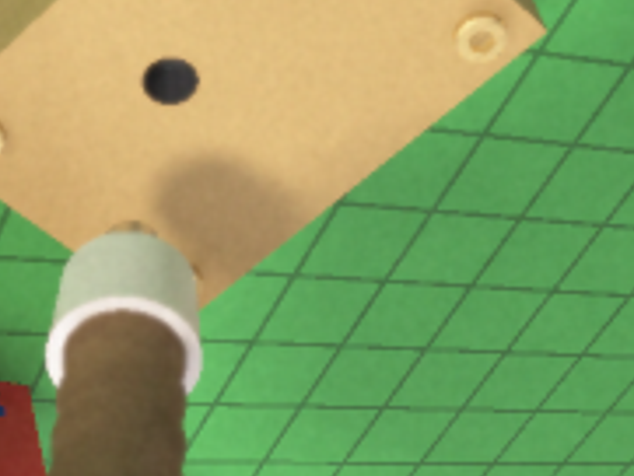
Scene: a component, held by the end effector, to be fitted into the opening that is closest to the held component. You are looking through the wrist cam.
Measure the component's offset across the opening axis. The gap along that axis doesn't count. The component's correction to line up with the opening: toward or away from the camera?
Toward
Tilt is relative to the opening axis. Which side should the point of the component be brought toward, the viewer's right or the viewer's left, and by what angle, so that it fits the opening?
The viewer's left, 3°
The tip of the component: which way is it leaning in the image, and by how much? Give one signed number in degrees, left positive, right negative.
-3°
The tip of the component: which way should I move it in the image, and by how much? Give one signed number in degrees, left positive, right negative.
3°
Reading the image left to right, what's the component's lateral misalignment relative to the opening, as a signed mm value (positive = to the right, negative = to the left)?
-4.8 mm
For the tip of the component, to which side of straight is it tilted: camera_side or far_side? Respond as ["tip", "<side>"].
["tip", "far_side"]
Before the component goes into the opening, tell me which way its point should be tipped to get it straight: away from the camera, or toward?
Toward
